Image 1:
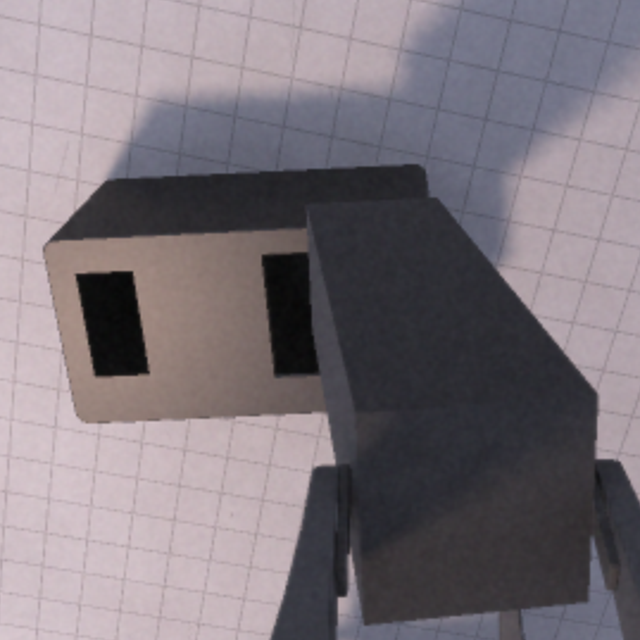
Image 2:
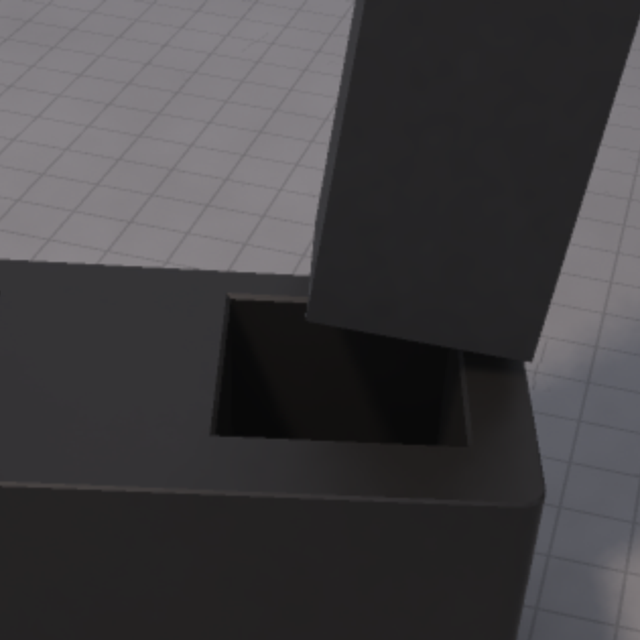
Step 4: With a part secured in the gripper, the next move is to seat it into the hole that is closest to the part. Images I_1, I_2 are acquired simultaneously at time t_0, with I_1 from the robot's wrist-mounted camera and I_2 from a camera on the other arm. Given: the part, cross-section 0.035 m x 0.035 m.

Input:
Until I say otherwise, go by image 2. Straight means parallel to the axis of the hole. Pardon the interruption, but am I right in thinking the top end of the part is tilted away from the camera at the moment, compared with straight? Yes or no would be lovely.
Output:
Yes
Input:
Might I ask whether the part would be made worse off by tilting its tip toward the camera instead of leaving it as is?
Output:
Yes
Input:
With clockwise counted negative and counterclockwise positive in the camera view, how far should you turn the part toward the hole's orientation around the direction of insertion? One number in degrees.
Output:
+2°
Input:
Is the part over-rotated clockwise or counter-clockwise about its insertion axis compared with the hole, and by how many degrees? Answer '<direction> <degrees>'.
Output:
clockwise 2
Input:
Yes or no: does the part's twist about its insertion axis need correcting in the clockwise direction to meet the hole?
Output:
No
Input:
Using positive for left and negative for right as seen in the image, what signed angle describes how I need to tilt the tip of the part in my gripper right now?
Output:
-7°
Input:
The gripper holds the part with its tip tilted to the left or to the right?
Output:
The tip is tilted to the left.
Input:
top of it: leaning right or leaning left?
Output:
right
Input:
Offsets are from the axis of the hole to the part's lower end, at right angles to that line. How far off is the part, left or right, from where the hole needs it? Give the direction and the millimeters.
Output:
11 mm right
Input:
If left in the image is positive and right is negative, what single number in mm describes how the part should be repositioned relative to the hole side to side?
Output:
+11 mm
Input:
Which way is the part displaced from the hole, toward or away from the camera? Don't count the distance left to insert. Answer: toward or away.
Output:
away
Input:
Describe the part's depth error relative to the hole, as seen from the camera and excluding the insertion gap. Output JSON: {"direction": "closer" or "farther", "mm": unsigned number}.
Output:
{"direction": "farther", "mm": 17}
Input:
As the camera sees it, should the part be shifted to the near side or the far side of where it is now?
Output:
the near side
